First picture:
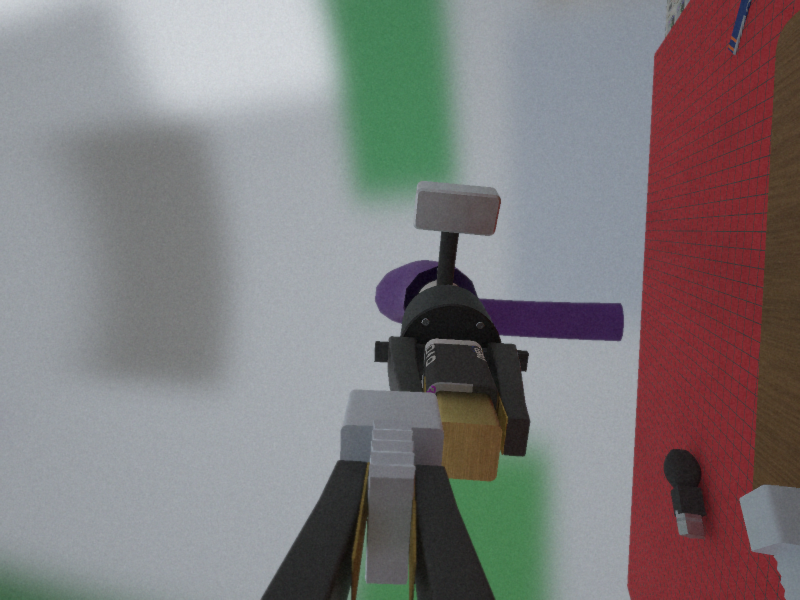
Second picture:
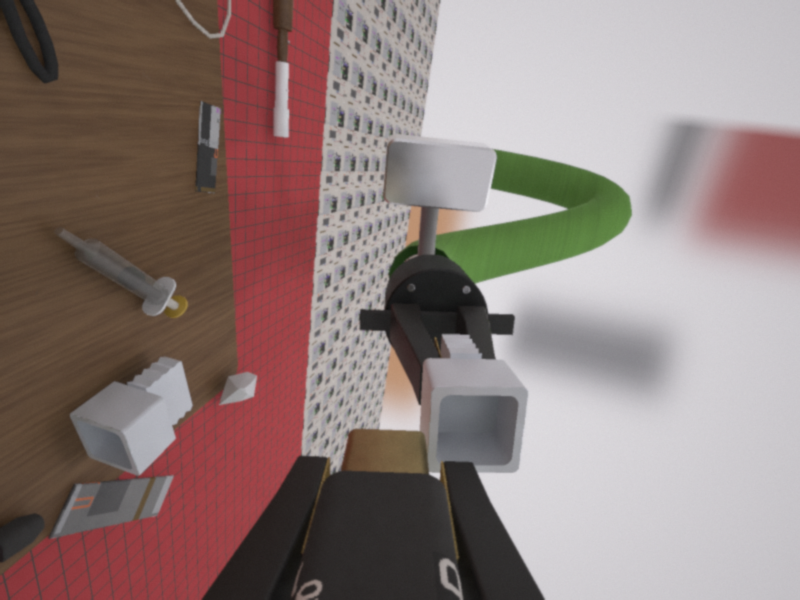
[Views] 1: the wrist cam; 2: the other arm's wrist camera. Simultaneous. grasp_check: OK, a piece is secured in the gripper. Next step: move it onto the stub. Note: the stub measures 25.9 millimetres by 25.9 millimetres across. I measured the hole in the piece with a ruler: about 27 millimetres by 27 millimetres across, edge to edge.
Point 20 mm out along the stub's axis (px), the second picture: (387, 431)
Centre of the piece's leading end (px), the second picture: (476, 431)
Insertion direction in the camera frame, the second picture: [0.00, 0.24, -0.97]
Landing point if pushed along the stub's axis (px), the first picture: (392, 423)
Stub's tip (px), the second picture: (385, 463)
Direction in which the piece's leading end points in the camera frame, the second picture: [0.05, 0.24, -0.97]
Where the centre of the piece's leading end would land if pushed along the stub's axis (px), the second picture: (479, 439)
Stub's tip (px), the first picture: (467, 452)
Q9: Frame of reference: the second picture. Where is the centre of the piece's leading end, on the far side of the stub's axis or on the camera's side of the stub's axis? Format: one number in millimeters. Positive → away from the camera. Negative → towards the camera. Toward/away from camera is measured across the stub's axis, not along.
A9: -5
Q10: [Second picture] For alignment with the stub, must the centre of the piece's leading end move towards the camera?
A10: No
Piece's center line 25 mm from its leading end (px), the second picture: (462, 397)
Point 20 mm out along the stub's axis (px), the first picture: (473, 486)
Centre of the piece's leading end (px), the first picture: (391, 429)
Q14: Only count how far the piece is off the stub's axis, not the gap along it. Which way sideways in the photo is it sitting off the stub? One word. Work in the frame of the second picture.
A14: right
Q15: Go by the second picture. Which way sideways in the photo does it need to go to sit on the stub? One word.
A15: left
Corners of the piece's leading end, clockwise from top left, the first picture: (349, 388), (437, 392), (431, 468), (347, 465)
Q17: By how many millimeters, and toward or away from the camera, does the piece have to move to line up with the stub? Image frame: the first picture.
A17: 14 mm away from the camera.
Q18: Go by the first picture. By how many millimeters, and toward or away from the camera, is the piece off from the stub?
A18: 14 mm toward the camera.
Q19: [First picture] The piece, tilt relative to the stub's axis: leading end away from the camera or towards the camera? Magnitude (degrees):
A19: 0°
